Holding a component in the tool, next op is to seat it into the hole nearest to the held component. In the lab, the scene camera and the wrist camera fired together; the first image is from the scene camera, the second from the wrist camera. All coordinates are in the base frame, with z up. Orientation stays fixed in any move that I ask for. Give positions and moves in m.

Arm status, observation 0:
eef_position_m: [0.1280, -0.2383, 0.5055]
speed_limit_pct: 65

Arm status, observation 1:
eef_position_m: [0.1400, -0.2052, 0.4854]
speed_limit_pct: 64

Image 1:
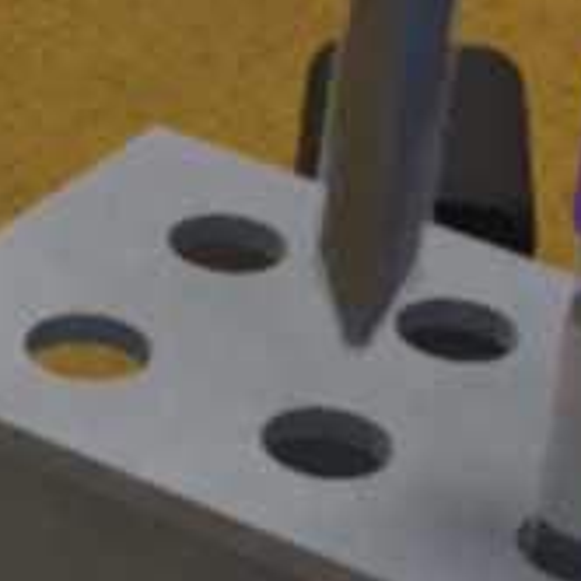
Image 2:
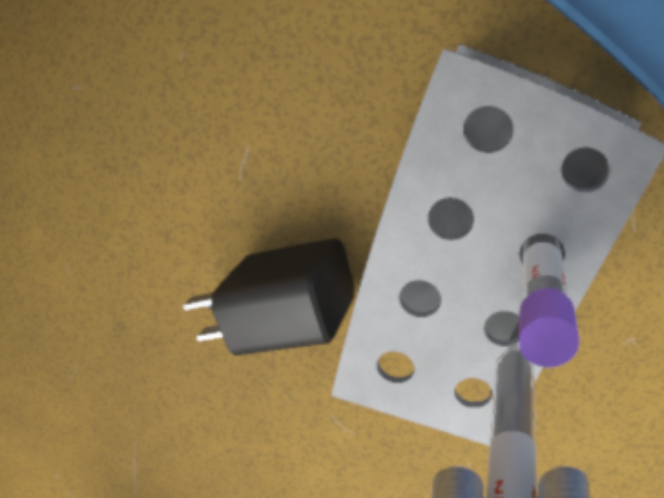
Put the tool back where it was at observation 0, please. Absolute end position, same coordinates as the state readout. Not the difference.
[0.1280, -0.2383, 0.5055]

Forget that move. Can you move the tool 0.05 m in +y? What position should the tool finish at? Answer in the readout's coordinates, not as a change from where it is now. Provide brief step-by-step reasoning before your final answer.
Now at [0.1400, -0.2052, 0.4854]
Move by [0.0000, 0.0500, 0.0000]
x: 0.1400 + 0.0000 = 0.1400
y: -0.2052 + 0.0500 = -0.1552
z: 0.4854 + 0.0000 = 0.4854
Final answer: [0.1400, -0.1552, 0.4854]
